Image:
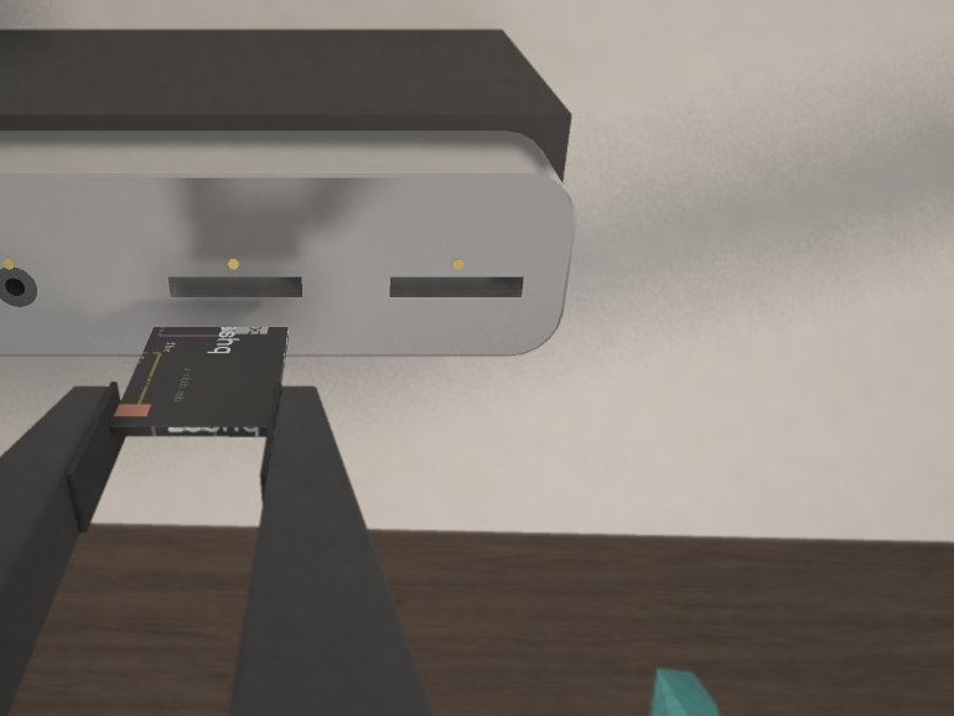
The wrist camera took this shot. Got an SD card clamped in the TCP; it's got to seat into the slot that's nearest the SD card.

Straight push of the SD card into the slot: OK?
Yes. It's lined up and straight, so slide it straight in.
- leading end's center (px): (221, 331)
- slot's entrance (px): (235, 287)
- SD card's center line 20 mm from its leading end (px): (204, 389)
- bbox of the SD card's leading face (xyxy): [154, 326, 288, 336]
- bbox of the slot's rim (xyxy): [167, 277, 302, 297]
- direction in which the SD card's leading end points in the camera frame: [0.00, -0.56, 0.83]
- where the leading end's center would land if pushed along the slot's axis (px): (234, 289)
